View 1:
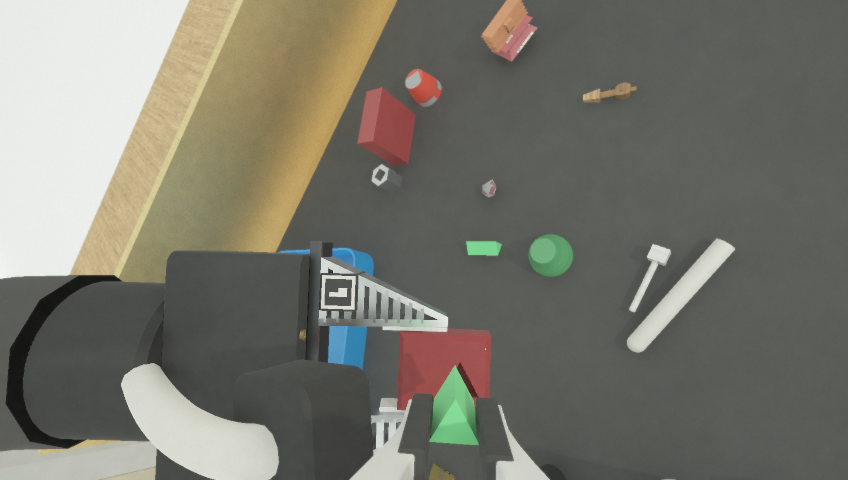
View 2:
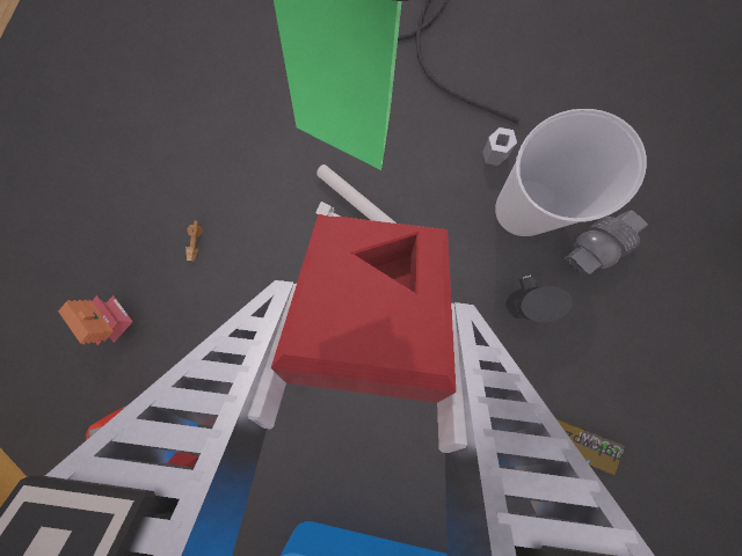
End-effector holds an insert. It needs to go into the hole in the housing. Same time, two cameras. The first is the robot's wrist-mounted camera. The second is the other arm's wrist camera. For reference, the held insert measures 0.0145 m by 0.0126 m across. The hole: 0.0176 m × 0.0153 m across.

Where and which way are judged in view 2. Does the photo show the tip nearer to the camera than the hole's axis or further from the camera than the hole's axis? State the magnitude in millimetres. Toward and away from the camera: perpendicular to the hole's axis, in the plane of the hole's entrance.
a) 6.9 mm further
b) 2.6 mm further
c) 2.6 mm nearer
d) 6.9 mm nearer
c

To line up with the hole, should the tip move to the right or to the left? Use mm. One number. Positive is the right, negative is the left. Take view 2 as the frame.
+9.3

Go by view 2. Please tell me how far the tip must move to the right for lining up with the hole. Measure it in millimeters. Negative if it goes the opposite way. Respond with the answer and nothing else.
+9.3
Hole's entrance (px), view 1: (459, 385)
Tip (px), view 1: (454, 387)
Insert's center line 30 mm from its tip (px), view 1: (454, 423)
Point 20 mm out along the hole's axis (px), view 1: (460, 402)
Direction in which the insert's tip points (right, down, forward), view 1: [0.08, 0.03, 1.00]
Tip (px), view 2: (356, 134)
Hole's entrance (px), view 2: (395, 258)
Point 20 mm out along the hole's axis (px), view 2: (410, 190)
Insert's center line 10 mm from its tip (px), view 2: (356, 43)
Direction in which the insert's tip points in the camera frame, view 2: [-0.05, 0.54, 0.84]
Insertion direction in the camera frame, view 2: [-0.05, 0.54, 0.84]
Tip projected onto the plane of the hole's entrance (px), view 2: (355, 262)
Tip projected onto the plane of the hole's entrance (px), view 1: (454, 364)
